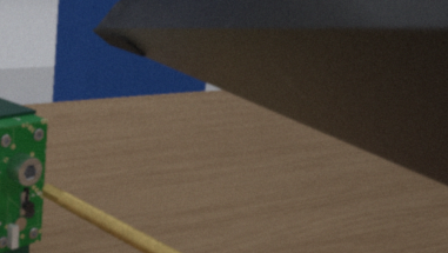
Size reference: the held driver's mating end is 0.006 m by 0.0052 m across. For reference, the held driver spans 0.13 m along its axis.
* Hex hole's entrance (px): (30, 172)
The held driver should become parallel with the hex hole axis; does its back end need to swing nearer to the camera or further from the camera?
Nearer
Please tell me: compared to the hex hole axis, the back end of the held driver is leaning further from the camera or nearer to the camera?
Further
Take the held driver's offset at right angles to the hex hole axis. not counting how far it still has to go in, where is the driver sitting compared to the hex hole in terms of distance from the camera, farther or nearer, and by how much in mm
farther, 2 mm
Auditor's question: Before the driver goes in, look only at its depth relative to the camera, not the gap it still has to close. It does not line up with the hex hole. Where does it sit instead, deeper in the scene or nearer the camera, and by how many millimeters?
Deeper in the scene, 2 mm
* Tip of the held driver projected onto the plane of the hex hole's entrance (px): (30, 181)
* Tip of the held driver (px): (46, 190)
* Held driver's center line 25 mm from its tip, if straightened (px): (90, 212)
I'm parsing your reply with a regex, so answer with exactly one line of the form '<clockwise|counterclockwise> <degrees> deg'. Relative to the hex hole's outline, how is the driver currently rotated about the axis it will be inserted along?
clockwise 21.2 deg
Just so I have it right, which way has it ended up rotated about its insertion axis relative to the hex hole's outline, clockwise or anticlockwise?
Clockwise
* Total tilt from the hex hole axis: 2.5 degrees
